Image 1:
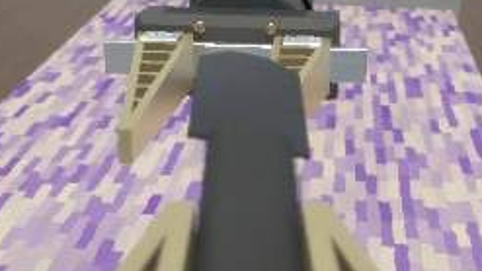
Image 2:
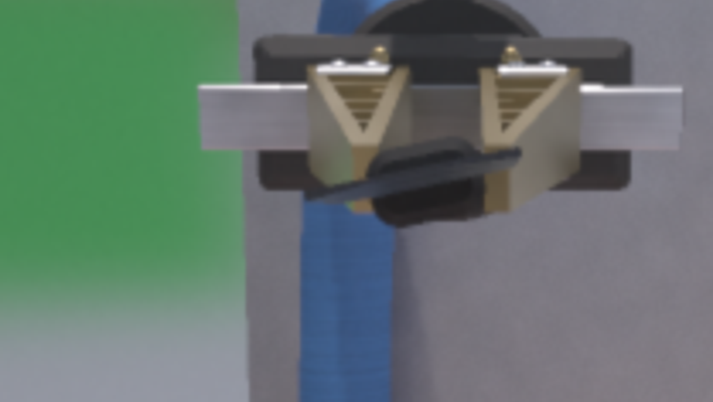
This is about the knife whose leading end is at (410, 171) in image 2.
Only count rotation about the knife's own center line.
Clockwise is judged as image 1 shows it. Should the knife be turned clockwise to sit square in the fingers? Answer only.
no
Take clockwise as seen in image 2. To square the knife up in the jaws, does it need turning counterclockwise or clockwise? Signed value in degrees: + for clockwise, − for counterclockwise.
12
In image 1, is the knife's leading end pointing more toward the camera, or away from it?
away
